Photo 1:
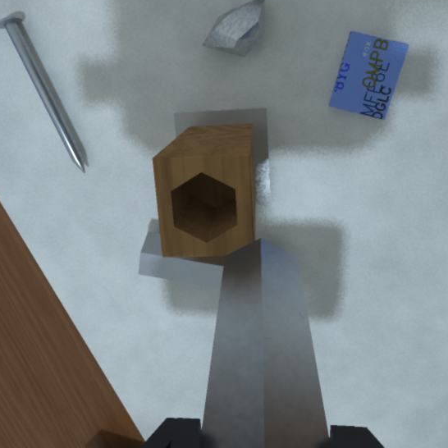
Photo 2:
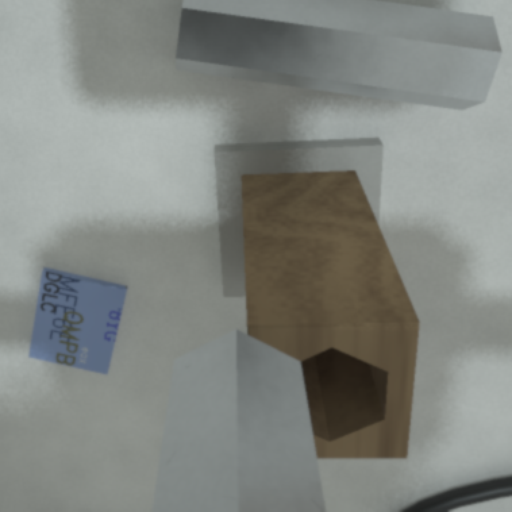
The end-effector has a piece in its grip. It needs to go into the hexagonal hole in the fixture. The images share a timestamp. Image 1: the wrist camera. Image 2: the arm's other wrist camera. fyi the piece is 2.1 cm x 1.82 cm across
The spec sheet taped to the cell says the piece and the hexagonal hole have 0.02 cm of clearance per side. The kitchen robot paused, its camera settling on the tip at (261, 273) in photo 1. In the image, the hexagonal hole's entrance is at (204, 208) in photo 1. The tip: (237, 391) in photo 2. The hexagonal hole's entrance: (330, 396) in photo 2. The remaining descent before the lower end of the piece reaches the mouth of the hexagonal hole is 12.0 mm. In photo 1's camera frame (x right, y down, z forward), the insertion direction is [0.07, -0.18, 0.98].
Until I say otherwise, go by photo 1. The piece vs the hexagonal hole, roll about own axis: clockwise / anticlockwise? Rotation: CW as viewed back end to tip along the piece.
Clockwise
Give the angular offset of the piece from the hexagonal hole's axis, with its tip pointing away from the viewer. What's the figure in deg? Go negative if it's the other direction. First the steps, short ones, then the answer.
Tip at (261, 273)
30 mm back along its center line: (263, 389)
If it were straight, that would be at (263, 372)
The difference has a component of 18.3 px away from the viewer
At about 4.94 px/mm, that's 18.3 / 4.94 = 3.7 mm
Its back end leans asin(3.7 / 30) = 7° that way, so its tip points toward the viewer
So: -7
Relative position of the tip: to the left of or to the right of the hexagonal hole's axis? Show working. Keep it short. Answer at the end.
Tip at (261, 273), hexagonal hole at (204, 208)
Gap along the axis ≈ 12.0 mm
Pushed straight in, it lands at (260, 250)
Its miss has a component of 62.5 px to the right
Scale that way ≈ 3.49 px/mm
Offset = 62.5 / 3.49 = 17.9 mm
So: Right
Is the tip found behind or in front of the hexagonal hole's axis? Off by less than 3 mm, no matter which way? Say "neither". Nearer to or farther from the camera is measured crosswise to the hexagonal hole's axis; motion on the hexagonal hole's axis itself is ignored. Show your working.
Photo 1: tip at (261, 273), hexagonal hole at (204, 208)
Photo 2: tip at (237, 391), hexagonal hole at (330, 396)
Let g be the gap along the axis, d the offset away from photo 1's camera, and s the offset to the right in photo 1
s ≈ 17.9 mm
In photo 1 it looks 10.1 mm out along the axis: 0.4 g + 0.89 d - 0.2 s = 10.1
In photo 2 it looks -2.2 mm out along the axis: 0.72 g - 0.65 d - 0.25 s = -2.2
Solving: g = 12.1 mm, d = 9.9 mm
So: Behind
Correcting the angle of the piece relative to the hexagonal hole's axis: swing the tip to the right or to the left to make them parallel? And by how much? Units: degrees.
Right, 1 degree
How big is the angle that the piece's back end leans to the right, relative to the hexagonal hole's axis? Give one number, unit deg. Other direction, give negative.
1
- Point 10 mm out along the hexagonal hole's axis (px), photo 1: (198, 223)
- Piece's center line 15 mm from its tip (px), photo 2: (238, 472)
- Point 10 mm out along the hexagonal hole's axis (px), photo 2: (340, 445)
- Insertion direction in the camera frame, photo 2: [0.07, -0.40, 0.91]
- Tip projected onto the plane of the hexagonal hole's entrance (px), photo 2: (236, 335)
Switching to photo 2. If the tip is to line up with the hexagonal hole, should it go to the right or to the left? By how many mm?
Right, 14.5 mm
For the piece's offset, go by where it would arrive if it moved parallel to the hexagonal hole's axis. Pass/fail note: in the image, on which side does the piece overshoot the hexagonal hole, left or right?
Left
